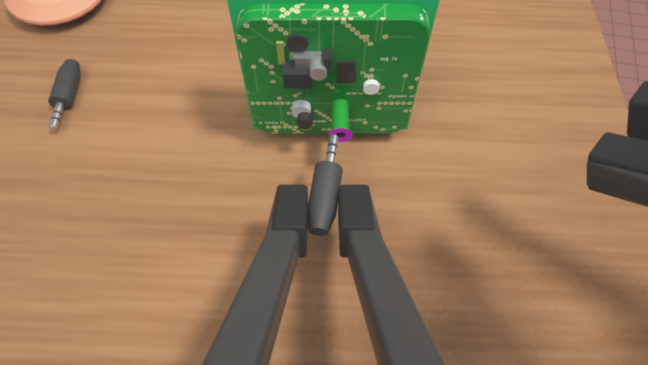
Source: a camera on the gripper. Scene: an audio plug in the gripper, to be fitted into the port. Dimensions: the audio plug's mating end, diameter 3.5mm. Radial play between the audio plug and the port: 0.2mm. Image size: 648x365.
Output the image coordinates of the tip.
(334, 136)

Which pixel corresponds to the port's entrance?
(340, 135)

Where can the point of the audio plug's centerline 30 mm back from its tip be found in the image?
(322, 208)

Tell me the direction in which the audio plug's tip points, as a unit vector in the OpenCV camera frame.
[0.14, -0.86, 0.49]

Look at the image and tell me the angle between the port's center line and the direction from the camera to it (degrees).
55°

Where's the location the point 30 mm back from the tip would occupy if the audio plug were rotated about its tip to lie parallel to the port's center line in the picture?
(335, 209)

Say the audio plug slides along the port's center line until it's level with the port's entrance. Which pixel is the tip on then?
(333, 125)

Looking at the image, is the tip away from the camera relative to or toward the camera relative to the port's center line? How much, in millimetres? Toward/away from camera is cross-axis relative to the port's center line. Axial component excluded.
toward, 6.4 mm

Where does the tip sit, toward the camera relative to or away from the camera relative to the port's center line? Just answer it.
toward

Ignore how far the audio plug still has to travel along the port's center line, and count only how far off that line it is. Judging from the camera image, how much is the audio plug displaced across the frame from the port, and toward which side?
2.5 mm toward the left

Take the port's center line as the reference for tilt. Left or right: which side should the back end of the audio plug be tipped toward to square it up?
Right
